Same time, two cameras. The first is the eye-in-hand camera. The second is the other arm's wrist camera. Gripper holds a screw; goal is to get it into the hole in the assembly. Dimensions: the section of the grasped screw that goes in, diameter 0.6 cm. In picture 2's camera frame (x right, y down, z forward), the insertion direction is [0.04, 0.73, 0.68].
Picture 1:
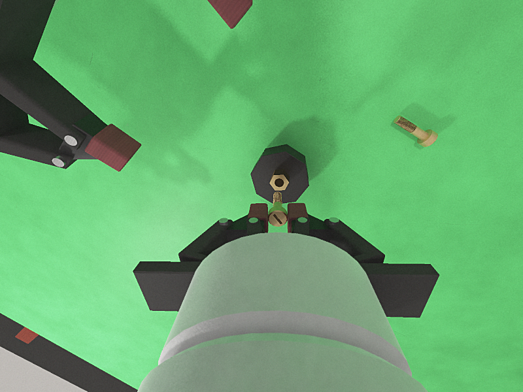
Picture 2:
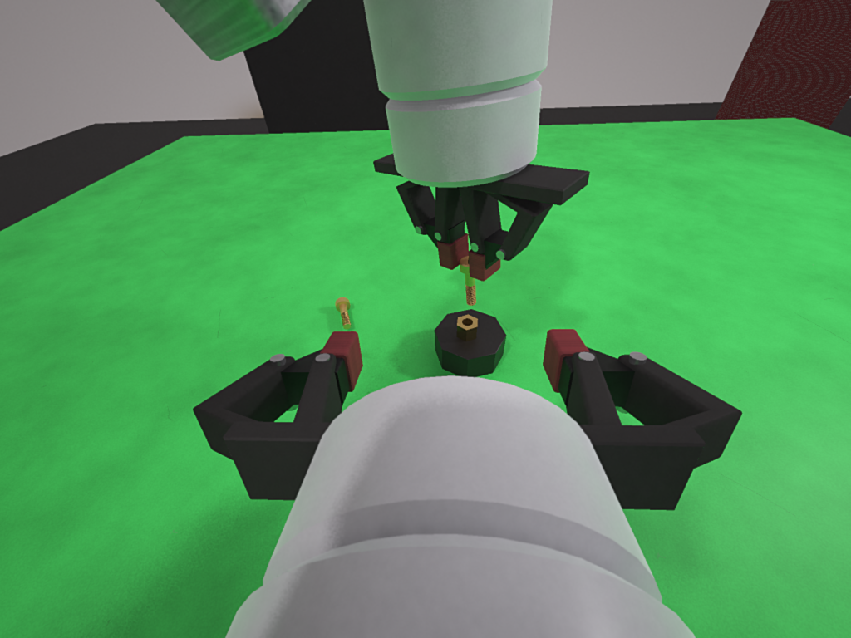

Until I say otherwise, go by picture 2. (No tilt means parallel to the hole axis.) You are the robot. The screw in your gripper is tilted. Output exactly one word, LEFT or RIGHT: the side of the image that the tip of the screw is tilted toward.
RIGHT
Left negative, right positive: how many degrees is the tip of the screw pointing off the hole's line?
5°
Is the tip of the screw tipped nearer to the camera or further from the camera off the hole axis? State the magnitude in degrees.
Nearer, 2°
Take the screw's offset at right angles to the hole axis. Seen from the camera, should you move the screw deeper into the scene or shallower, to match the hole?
Shallower
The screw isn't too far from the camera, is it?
Yes, it is.
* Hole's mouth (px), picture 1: [279, 182]
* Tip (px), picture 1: [277, 195]
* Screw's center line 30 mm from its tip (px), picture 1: [277, 219]
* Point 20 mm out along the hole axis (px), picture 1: [276, 195]
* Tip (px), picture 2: [471, 302]
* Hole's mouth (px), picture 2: [467, 322]
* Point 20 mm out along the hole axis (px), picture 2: [468, 297]
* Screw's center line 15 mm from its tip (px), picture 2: [470, 282]
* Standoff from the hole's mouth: 14 mm
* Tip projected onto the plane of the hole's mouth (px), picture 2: [470, 319]
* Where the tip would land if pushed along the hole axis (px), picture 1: [279, 186]
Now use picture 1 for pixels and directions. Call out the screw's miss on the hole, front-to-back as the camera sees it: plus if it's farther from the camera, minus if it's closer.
+3 mm
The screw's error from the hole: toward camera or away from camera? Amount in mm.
Away from camera, 3 mm.
